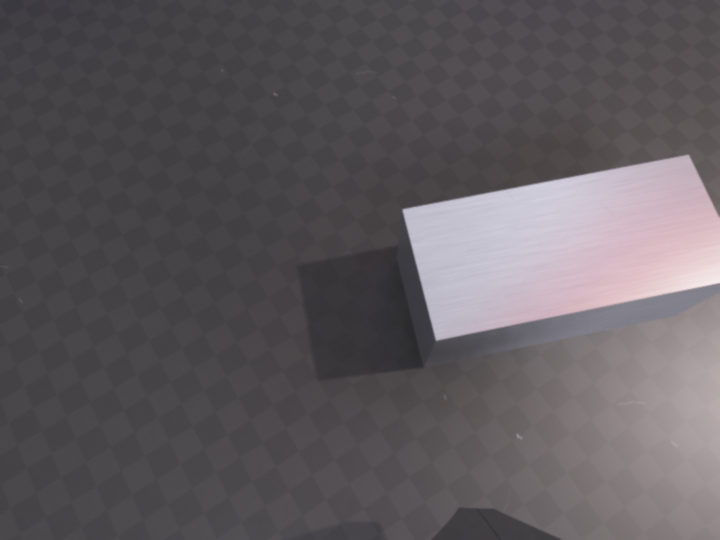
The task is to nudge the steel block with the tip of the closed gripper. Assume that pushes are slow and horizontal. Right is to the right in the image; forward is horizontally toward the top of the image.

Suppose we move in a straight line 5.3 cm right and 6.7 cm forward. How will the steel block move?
It slides, and turns counterclockwise by about 15° (seen from above).

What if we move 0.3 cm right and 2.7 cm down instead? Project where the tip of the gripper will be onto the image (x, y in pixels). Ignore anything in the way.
[469, 514]

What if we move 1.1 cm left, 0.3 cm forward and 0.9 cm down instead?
[427, 505]

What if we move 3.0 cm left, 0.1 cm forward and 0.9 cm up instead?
[357, 520]

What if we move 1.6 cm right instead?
[538, 519]

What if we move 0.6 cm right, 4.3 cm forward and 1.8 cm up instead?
[497, 341]

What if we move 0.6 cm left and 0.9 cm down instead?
[445, 518]

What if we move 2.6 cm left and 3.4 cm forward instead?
[371, 388]
